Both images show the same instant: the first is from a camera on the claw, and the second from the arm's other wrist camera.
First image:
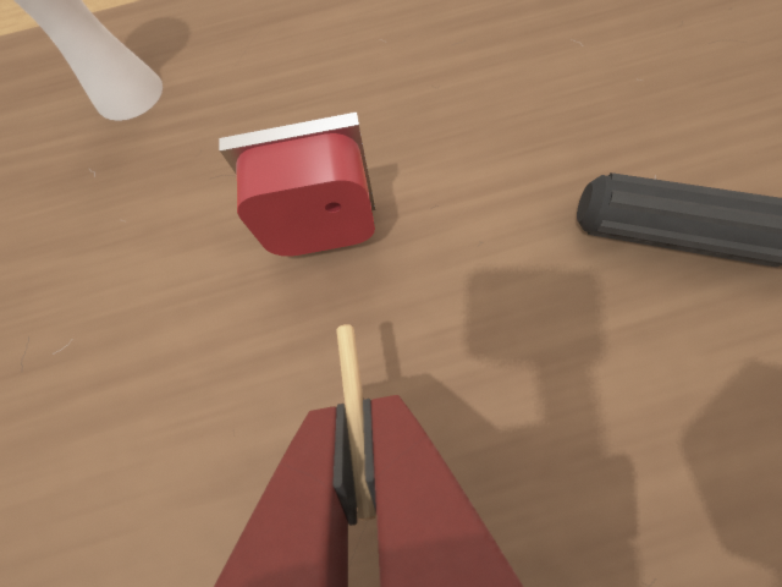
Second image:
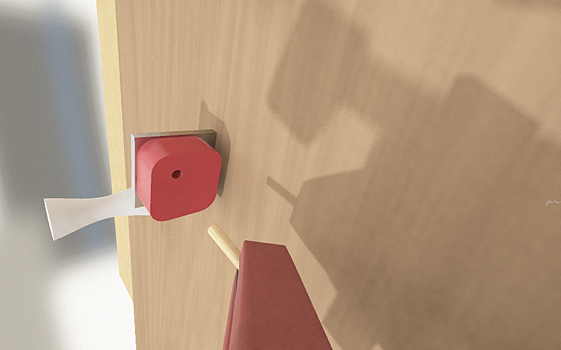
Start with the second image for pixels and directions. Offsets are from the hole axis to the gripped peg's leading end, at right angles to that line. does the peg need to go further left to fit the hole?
no

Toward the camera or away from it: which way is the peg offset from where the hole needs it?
Toward

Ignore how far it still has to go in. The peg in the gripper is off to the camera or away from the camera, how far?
To the camera, 2 mm.
